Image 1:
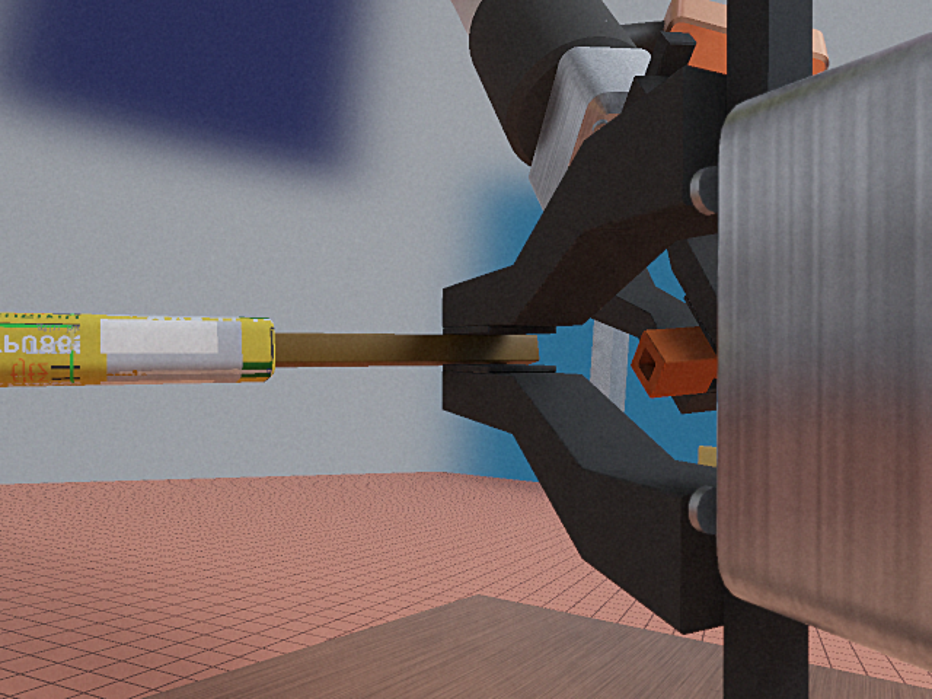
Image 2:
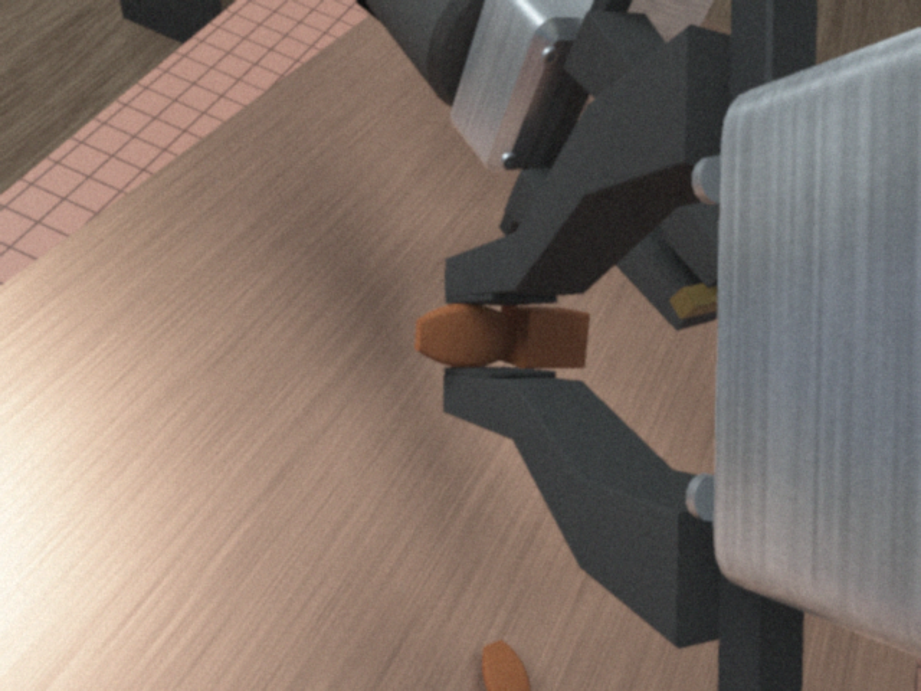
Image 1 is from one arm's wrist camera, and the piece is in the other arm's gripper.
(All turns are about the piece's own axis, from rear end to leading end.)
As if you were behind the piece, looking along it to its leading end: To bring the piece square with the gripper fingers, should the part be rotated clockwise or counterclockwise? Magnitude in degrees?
7° counterclockwise
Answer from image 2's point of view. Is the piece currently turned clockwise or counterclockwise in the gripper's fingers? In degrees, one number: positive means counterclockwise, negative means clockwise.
-7
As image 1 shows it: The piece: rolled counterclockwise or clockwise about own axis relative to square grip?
counterclockwise
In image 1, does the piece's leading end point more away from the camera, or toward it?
toward
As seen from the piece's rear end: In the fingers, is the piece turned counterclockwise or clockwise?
clockwise
